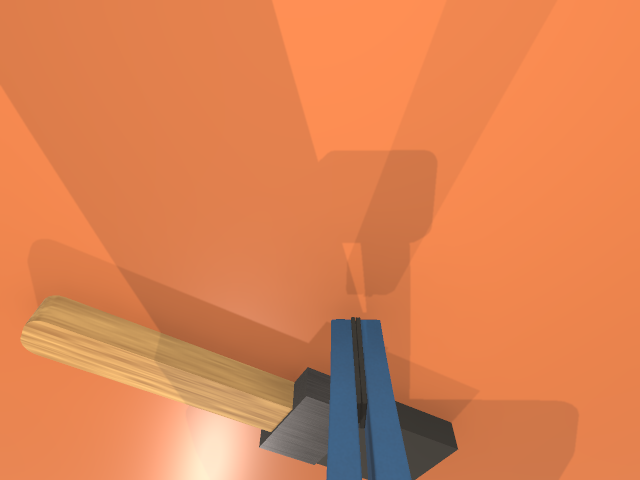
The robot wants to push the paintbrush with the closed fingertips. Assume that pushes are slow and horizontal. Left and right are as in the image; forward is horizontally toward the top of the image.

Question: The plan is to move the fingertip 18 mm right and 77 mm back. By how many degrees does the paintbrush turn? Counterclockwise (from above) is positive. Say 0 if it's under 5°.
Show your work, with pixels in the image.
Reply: The push goes from (354, 329) to (388, 454).
In the image, it goes mostly down.
The center of mass is at (285, 408).
The push's line passes right of the center of mass.
Pushing down, right of the center of mass, turns it clockwise.
Answer: -19

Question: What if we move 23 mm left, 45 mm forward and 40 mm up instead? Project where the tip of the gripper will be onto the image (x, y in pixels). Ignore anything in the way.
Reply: (263, 318)
